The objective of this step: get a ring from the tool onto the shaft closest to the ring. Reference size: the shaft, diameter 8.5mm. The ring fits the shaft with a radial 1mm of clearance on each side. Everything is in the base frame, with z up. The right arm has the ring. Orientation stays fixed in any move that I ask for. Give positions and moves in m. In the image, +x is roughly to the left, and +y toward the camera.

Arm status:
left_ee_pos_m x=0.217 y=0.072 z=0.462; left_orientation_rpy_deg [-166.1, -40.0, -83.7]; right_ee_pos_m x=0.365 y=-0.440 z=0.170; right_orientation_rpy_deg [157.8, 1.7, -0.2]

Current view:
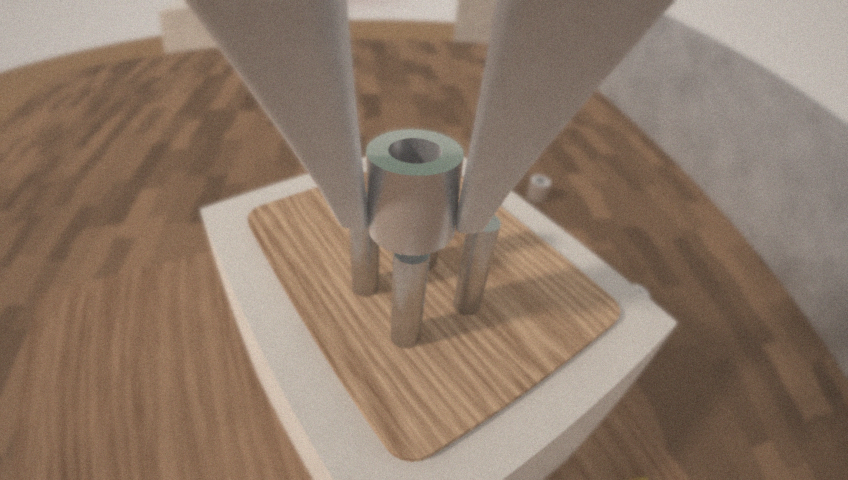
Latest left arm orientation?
[-166.1, -40.0, -83.7]
